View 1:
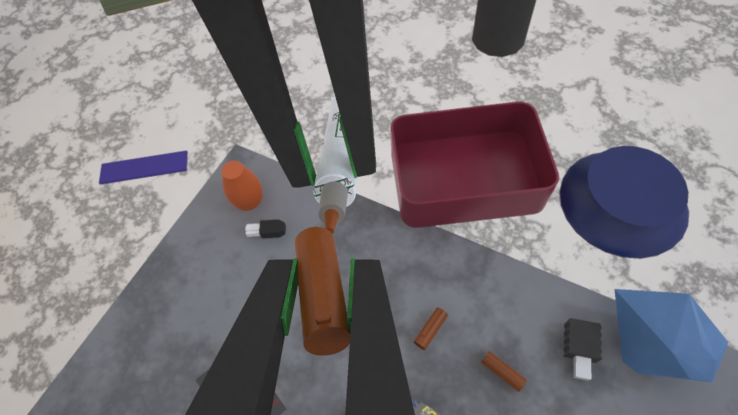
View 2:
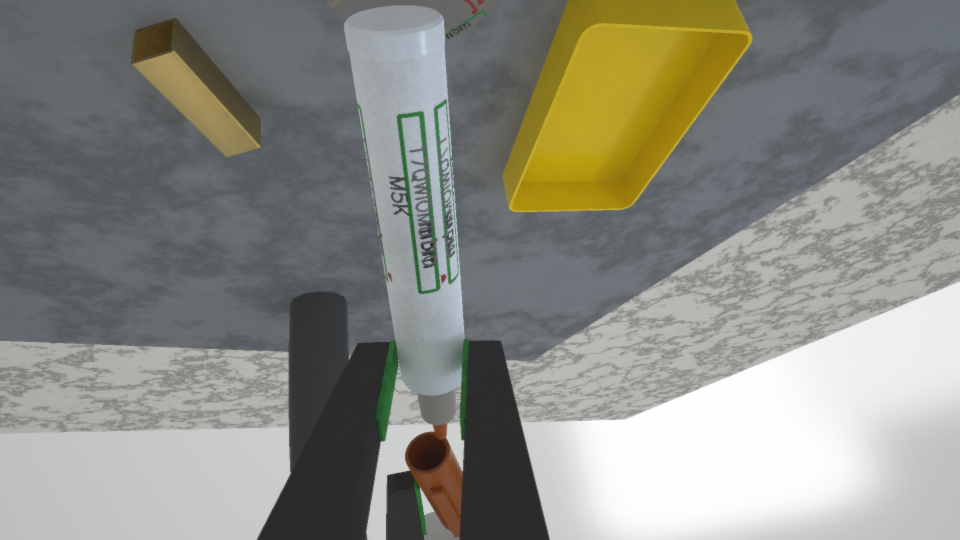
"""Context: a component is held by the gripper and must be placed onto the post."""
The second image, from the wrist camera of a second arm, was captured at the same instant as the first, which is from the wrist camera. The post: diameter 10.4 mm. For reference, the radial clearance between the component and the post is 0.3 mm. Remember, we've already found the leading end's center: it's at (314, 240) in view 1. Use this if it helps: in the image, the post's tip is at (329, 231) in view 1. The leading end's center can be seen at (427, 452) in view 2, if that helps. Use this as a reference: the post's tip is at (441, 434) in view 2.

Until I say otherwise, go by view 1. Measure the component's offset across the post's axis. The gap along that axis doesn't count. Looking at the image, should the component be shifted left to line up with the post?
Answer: No
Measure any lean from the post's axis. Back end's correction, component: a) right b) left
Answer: b
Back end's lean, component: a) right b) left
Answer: a
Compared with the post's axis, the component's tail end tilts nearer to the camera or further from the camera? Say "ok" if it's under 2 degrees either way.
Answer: further
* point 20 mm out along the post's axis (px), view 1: (324, 270)
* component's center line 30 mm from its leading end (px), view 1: (323, 313)
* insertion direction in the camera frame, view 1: [0.01, -0.56, 0.83]
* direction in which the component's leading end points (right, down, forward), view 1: [-0.18, -0.64, 0.75]
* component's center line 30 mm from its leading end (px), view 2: (451, 498)
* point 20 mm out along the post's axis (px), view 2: (446, 478)
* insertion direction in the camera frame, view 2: [-0.04, -0.80, -0.60]
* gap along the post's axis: 6 mm
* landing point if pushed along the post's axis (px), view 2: (425, 439)
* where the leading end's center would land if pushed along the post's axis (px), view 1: (316, 230)
